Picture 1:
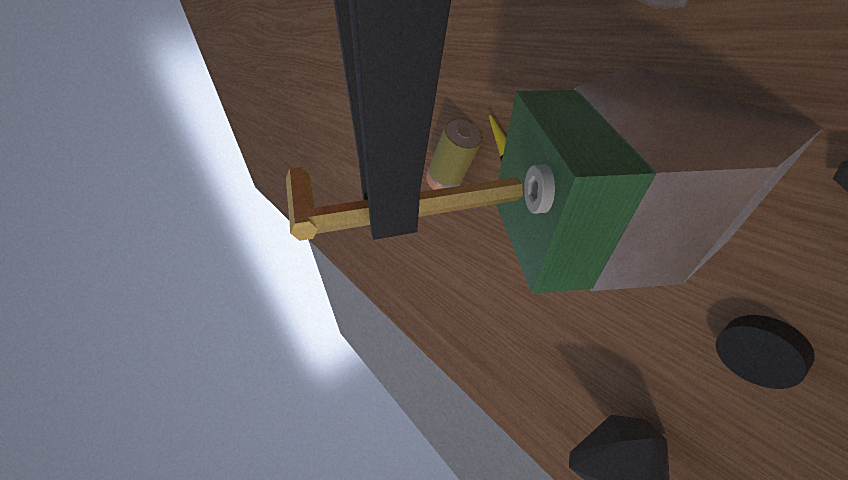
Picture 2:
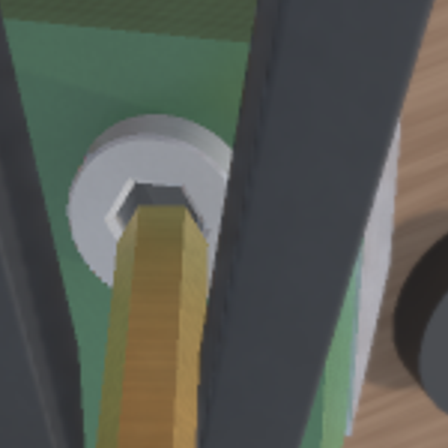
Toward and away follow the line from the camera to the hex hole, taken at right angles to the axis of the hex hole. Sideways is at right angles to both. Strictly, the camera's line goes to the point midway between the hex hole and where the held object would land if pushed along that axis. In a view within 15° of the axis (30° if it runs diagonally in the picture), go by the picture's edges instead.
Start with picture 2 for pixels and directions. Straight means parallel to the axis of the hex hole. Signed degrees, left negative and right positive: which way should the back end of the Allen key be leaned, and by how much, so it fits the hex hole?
-9.0°
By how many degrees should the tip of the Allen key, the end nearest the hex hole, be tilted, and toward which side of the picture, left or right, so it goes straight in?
9.0° to the right
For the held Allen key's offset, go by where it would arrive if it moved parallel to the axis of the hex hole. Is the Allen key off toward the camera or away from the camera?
toward the camera
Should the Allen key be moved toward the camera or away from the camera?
away from the camera
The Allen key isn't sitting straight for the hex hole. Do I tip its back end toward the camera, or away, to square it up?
Away
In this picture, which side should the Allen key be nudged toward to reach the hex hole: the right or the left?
It should be nudged toward the left.
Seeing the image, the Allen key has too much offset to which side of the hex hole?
The right
